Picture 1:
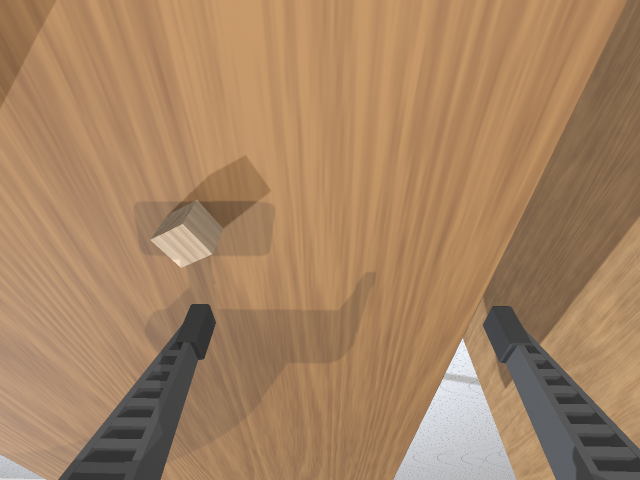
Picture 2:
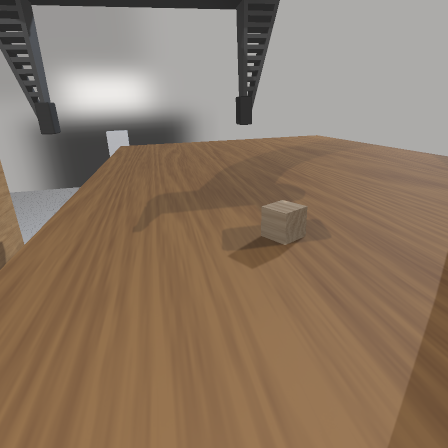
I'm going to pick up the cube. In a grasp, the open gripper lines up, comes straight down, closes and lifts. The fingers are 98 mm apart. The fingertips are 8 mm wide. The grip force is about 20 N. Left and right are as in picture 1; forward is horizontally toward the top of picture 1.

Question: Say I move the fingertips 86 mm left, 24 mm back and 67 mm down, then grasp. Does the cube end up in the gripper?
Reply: Yes

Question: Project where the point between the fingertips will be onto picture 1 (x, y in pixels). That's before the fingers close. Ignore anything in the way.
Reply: (190, 242)

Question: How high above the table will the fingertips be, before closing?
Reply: 16 mm

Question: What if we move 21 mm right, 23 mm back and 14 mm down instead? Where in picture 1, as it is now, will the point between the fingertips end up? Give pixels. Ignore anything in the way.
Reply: (391, 322)

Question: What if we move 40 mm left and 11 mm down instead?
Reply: (244, 290)
